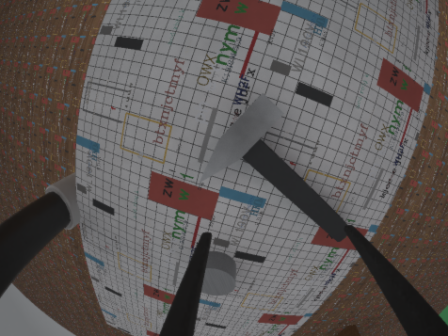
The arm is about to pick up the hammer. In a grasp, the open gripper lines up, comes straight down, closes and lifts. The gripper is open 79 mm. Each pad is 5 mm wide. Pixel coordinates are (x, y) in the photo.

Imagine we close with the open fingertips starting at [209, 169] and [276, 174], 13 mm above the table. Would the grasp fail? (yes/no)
yes
